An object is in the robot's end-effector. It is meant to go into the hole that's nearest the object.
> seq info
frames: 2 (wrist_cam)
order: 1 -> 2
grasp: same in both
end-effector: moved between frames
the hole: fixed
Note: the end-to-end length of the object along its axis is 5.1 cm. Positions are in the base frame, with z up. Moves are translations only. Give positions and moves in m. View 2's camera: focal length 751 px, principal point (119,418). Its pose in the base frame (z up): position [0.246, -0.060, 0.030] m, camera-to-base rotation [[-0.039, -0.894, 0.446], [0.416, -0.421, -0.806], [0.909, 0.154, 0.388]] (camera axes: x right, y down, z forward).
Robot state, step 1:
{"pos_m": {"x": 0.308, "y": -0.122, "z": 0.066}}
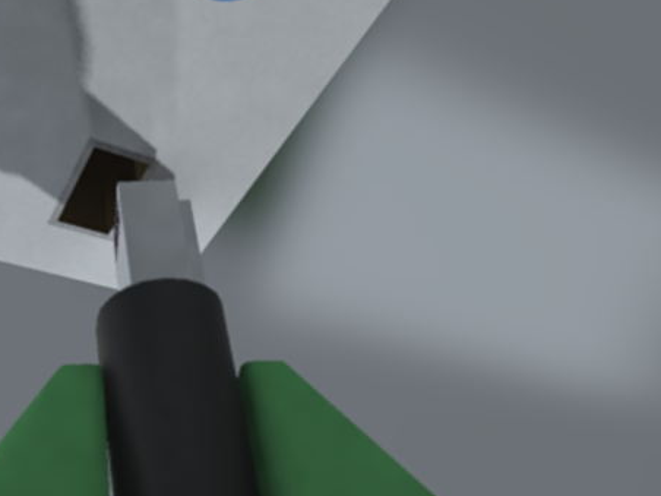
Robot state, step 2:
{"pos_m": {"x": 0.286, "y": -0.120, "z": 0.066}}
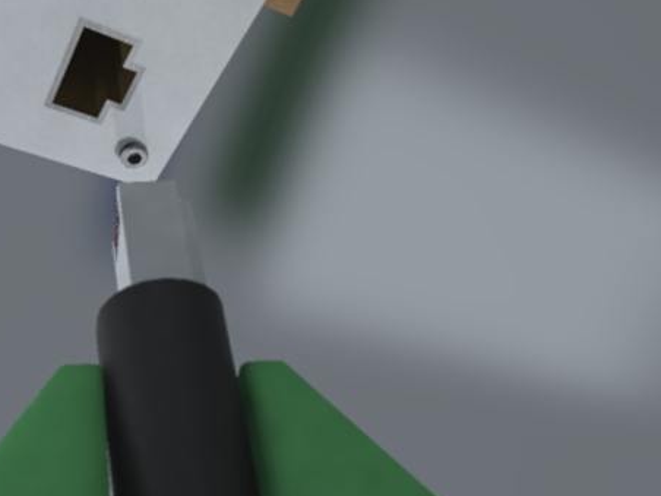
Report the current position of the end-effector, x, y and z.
{"x": 0.286, "y": -0.120, "z": 0.066}

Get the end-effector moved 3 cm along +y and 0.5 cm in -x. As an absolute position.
{"x": 0.281, "y": -0.090, "z": 0.066}

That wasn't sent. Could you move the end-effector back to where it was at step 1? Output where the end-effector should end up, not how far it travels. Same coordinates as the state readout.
{"x": 0.308, "y": -0.122, "z": 0.066}
